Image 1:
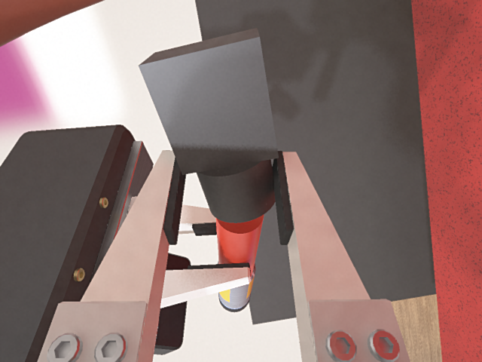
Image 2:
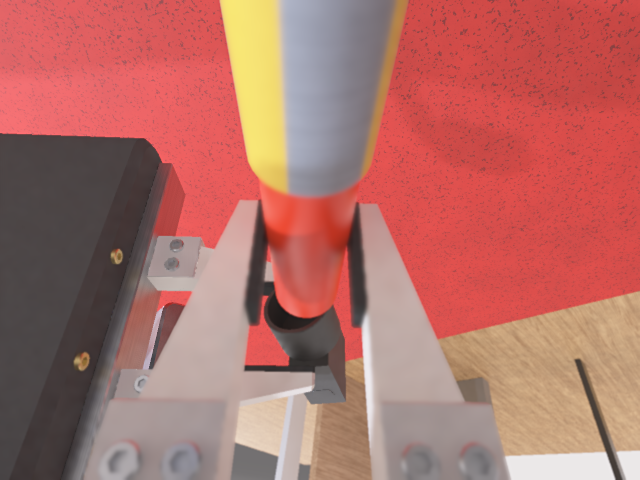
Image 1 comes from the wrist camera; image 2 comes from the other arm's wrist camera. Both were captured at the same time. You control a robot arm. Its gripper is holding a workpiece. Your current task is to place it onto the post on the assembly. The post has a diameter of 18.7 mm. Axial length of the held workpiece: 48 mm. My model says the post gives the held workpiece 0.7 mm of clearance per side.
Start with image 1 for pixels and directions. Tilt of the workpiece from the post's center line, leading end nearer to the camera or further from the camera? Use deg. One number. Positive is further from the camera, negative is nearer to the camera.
-16
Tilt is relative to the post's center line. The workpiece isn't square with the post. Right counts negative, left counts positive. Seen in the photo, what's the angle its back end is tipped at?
15°
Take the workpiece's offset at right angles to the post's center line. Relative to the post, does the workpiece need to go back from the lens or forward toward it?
Back from the lens, 3.4 mm.
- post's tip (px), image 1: (239, 211)
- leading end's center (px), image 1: (242, 199)
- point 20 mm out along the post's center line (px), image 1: (241, 179)
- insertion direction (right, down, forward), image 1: [-0.04, 0.62, 0.79]
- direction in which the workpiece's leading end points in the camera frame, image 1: [0.21, 0.80, 0.57]
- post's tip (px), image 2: (306, 287)
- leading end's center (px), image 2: (295, 303)
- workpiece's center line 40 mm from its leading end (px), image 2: (324, 360)
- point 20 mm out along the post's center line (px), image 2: (306, 311)
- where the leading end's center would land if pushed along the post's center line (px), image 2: (295, 286)
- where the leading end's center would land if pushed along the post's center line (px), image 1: (241, 219)
